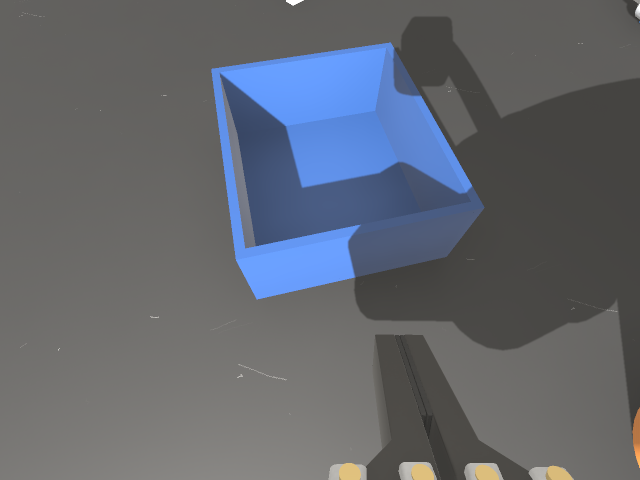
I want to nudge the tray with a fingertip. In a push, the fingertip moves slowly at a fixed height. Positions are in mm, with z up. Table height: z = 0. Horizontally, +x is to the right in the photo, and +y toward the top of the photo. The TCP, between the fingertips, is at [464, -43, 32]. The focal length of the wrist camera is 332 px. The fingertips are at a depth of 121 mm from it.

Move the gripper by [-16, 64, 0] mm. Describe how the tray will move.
It slides along with almost no turn.

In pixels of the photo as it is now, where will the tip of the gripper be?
[347, 207]

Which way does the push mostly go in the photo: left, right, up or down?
up

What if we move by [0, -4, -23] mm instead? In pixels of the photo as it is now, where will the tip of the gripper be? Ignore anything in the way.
[387, 372]
